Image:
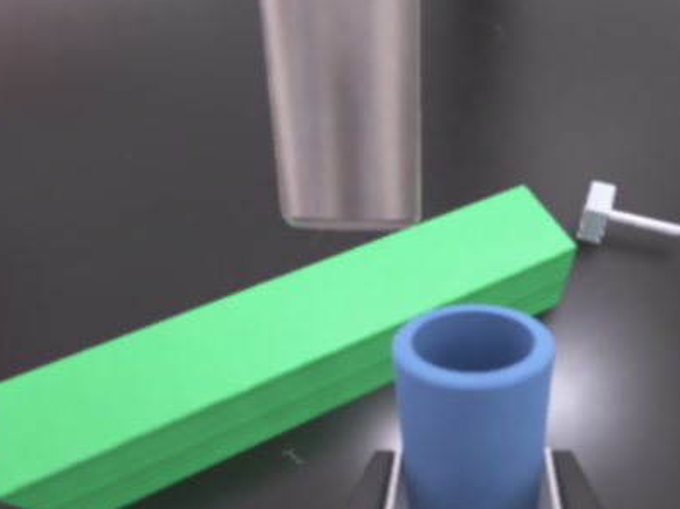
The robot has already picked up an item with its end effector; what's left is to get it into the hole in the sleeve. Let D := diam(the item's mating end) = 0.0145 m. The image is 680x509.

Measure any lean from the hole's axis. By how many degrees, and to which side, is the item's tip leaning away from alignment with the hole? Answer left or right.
3 degrees, left
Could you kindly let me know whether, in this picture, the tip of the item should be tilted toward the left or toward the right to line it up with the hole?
The tip should be tilted toward the right.
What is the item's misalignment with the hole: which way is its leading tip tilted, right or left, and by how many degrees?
Left, 3 degrees
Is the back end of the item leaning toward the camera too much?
No
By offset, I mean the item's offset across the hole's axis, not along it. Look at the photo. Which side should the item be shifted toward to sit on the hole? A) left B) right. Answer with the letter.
B
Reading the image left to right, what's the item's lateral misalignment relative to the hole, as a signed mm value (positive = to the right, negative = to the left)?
-13 mm
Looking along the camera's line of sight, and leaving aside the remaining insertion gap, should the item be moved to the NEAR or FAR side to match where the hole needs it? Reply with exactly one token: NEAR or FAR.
NEAR
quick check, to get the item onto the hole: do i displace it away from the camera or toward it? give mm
toward the camera, 3 mm
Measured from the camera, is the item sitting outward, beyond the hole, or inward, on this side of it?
Outward
